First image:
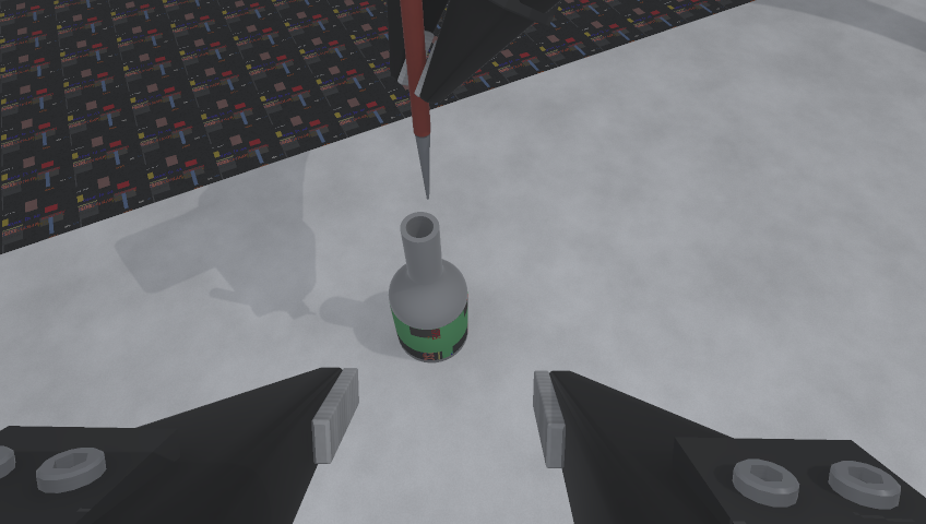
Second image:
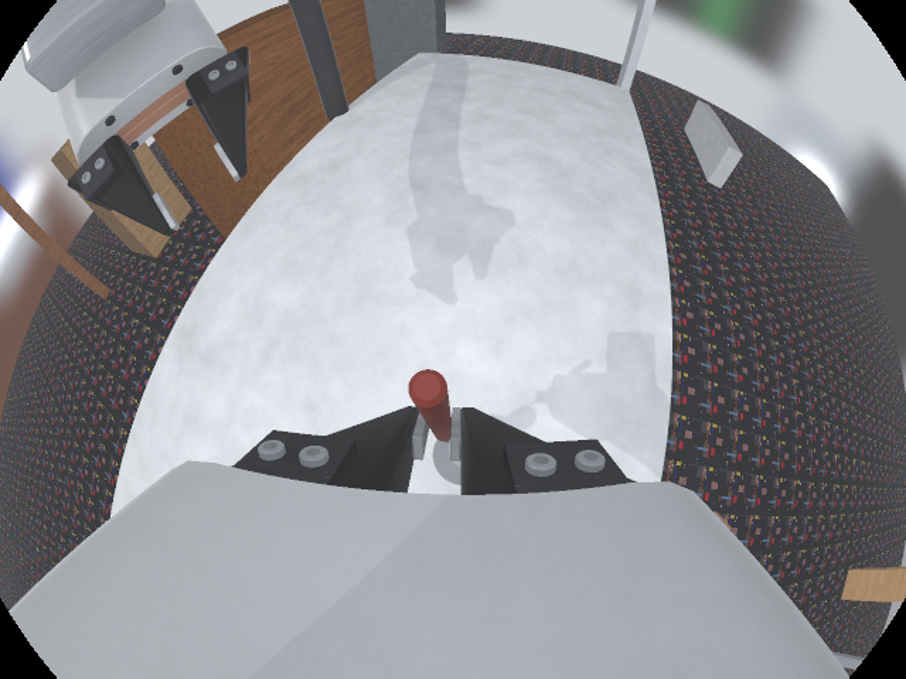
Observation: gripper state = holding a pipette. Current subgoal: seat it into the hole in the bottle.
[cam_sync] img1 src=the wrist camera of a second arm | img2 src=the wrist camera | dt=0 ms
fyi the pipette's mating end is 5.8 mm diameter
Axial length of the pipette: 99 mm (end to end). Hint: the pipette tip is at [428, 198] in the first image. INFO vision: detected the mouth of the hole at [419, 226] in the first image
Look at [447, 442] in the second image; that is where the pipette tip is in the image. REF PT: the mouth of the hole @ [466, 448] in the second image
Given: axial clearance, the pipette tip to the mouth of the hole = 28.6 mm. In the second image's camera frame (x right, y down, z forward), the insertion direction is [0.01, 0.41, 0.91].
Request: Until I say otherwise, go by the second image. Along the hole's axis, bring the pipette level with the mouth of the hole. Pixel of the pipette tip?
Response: [448, 447]

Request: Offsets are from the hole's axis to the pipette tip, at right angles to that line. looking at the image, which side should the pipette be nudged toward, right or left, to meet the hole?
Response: right

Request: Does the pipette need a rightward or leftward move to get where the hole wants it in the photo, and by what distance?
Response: Rightward, 9.3 mm

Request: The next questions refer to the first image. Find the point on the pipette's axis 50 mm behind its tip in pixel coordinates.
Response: [420, 104]

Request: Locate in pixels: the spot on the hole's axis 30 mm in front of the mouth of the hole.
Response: [414, 184]

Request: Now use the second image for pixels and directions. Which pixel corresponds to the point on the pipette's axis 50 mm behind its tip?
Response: [441, 427]

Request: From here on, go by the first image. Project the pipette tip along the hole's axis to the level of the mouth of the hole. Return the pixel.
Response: [432, 238]

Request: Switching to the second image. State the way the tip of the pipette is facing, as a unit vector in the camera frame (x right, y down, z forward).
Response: [0.02, 0.40, 0.92]

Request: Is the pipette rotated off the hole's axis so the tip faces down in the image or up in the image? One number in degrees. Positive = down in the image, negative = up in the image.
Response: -0.5

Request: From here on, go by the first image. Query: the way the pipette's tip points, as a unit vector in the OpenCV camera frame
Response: [0.00, 0.58, 0.82]

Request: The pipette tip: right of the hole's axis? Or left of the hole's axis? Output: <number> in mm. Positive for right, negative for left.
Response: 5.2

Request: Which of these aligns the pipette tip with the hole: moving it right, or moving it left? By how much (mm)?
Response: Left, 5.2 mm
